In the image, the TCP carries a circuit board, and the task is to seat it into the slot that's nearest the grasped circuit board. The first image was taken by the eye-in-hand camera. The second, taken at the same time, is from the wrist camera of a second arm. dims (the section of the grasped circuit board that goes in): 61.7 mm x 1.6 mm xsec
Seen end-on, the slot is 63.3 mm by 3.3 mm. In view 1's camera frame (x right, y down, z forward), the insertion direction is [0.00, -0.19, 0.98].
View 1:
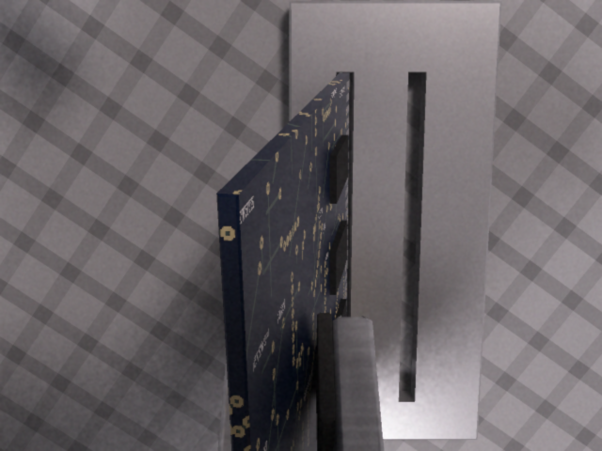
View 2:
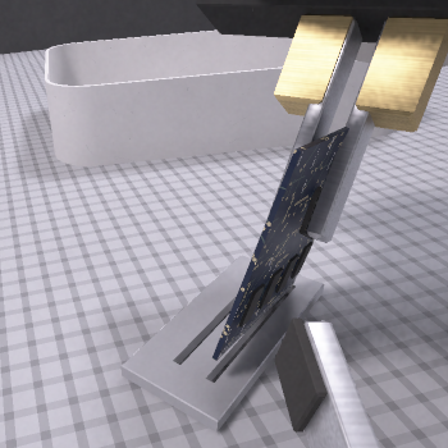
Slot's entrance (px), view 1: [343, 244]
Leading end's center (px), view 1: [343, 246]
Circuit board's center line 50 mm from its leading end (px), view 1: [289, 410]
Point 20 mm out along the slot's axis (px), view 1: [350, 272]
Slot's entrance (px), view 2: [255, 327]
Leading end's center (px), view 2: [256, 318]
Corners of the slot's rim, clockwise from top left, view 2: [288, 283], [296, 286], [214, 383], [205, 378]
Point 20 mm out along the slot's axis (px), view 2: [261, 283]
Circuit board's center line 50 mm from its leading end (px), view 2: [312, 192]
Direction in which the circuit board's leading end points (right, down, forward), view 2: [-0.17, 0.82, 0.54]
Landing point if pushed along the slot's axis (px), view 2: [255, 328]
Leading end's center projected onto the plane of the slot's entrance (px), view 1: [341, 241]

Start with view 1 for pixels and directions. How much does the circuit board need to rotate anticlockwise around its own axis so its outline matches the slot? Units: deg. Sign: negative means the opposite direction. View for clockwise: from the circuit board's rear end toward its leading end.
0

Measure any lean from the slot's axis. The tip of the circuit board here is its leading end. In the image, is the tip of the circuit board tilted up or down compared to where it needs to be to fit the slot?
up

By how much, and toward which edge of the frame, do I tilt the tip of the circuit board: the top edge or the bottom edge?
9° toward the bottom edge

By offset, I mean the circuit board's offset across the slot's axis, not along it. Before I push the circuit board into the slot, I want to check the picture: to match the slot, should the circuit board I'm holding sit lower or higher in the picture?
lower

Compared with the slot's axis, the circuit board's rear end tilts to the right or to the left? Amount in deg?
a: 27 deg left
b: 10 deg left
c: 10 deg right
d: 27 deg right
b

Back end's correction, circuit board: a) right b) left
a

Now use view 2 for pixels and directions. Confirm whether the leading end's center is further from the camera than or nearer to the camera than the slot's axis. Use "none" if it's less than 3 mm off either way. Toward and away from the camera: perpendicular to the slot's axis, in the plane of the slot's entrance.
none
